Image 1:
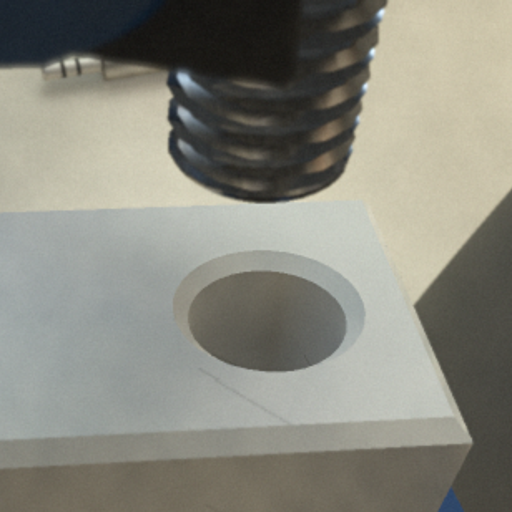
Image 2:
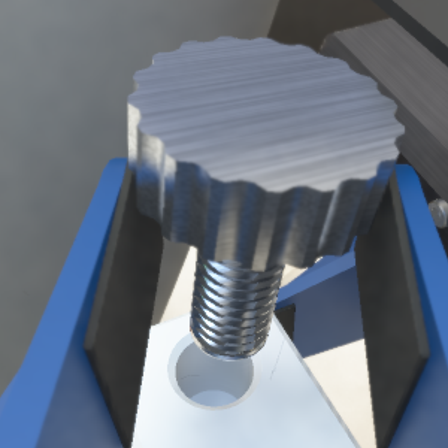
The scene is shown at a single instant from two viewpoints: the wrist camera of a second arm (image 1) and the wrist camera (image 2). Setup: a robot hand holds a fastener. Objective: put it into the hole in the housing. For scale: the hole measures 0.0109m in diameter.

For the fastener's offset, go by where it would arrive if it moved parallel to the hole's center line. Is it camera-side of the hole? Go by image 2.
Yes.

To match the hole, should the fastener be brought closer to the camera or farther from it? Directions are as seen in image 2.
Farther

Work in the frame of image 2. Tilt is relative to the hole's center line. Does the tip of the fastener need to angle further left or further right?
Further right

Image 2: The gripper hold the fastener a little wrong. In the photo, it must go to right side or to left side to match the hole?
Left side

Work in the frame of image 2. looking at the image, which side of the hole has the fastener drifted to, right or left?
right

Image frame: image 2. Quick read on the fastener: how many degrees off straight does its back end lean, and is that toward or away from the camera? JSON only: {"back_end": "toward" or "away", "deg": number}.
{"back_end": "away", "deg": 3}

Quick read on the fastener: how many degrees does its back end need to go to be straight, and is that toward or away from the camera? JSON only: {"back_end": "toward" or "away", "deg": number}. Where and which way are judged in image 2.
{"back_end": "toward", "deg": 3}

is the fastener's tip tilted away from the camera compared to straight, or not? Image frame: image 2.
no
